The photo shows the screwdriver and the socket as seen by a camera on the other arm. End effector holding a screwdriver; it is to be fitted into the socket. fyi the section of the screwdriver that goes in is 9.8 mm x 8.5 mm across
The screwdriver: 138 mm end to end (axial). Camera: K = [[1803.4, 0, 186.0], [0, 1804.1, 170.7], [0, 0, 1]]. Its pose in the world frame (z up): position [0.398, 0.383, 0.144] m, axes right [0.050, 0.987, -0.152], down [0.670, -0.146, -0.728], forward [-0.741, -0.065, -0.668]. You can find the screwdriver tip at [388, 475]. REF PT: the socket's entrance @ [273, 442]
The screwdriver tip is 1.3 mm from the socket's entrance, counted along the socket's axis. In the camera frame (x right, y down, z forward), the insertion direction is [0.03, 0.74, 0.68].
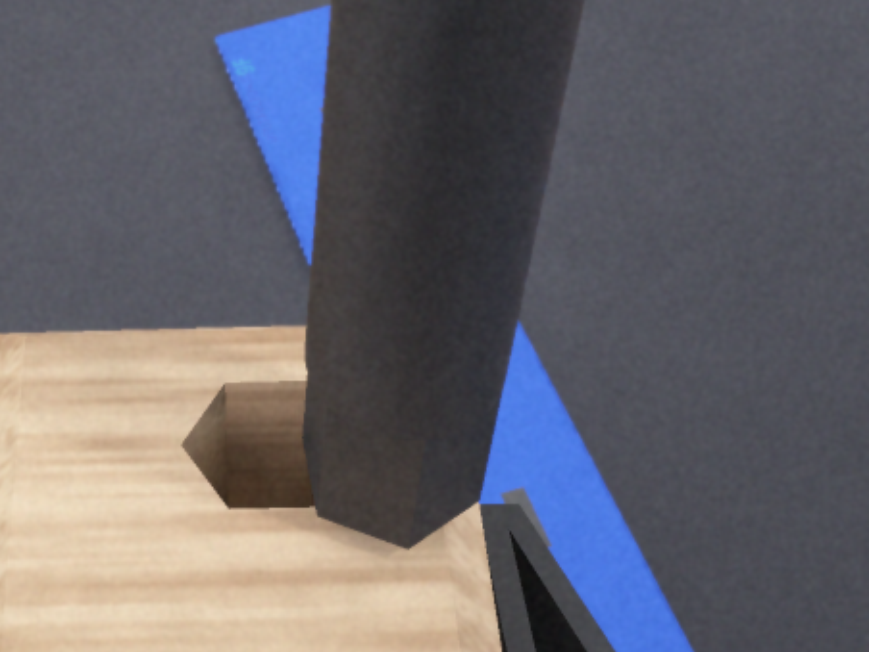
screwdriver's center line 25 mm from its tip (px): [436, 139]
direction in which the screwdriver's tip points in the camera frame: [0.00, 0.69, 0.72]
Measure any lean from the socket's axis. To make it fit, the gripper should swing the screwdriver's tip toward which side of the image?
Right
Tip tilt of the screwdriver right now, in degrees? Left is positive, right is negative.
+2°
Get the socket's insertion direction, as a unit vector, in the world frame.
[-0.01, -0.12, -0.99]
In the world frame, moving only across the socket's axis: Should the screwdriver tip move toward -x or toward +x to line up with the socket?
-x
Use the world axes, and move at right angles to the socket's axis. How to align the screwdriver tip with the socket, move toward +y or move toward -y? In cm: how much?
-y, 0.57 cm
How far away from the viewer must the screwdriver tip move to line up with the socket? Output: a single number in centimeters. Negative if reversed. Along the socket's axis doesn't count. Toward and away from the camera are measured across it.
0.28
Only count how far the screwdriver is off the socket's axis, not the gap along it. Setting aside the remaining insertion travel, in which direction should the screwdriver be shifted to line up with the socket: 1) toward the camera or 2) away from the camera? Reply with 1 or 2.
2
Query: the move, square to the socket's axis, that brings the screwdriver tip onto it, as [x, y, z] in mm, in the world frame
[-3.7, -5.7, 0.7]
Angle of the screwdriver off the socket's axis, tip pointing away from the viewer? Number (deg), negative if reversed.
3
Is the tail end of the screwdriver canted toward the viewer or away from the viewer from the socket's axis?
toward
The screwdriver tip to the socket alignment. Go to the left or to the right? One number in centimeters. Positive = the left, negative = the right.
0.62
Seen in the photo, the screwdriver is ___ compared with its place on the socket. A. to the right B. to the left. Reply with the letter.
A
